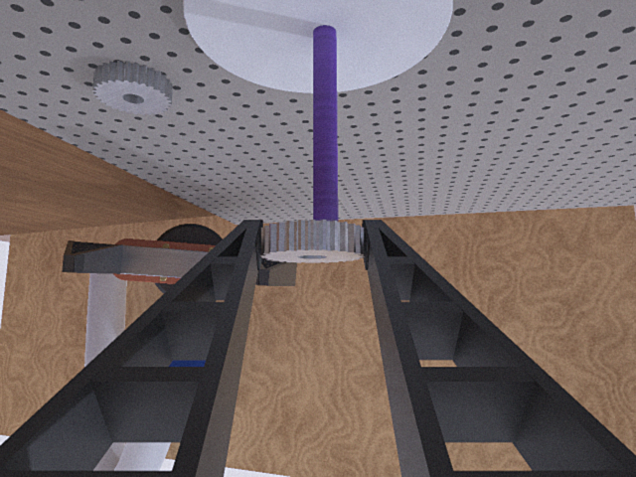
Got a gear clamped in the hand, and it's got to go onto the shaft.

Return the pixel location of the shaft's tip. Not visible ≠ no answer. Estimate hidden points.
(325, 221)
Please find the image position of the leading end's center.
(312, 230)
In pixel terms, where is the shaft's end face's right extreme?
(338, 221)
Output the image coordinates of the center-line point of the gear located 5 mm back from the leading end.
(312, 247)
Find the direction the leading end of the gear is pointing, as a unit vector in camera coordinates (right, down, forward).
[0.00, -0.99, 0.16]
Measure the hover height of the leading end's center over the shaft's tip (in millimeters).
3
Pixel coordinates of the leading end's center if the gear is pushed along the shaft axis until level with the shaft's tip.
(312, 219)
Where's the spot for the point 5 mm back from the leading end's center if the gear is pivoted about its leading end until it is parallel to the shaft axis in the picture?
(312, 247)
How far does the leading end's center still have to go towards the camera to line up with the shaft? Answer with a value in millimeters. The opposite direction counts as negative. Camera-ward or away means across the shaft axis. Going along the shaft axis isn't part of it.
-2
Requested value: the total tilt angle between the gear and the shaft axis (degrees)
0
